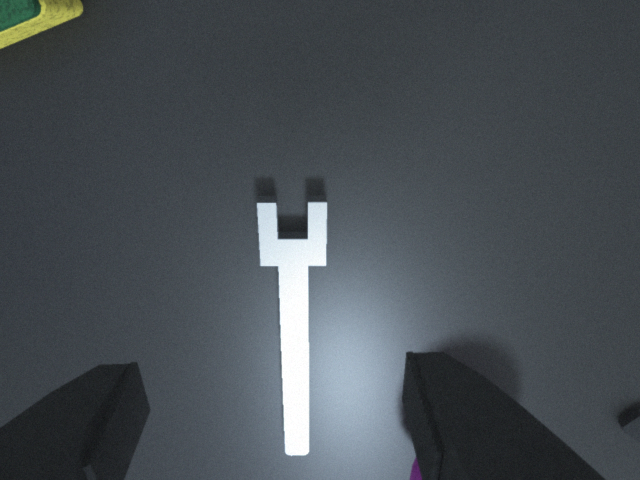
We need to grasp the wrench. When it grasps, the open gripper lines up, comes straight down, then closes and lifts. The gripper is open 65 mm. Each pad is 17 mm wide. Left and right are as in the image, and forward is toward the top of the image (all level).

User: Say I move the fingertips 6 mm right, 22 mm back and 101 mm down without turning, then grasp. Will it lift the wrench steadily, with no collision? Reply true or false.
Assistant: true
